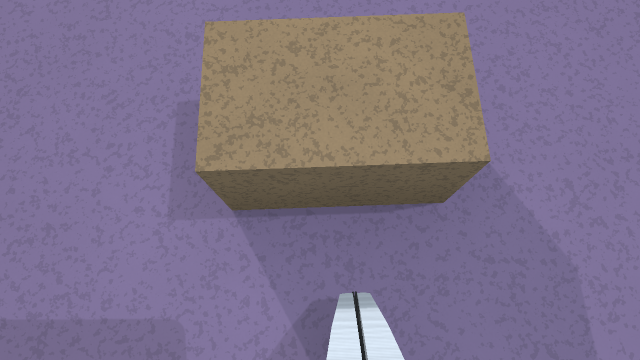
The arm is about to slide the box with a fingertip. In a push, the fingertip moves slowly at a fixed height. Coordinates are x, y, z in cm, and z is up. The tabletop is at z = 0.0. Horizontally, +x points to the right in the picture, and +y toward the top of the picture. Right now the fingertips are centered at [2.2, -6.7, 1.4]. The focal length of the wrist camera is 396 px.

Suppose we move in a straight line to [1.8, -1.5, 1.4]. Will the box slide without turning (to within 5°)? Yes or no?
Yes

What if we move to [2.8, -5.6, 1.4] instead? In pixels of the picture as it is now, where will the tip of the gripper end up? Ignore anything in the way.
[373, 266]

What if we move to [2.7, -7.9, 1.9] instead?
[374, 340]

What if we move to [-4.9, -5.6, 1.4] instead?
[150, 267]

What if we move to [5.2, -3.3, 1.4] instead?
[435, 201]

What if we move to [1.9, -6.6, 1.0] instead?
[345, 297]
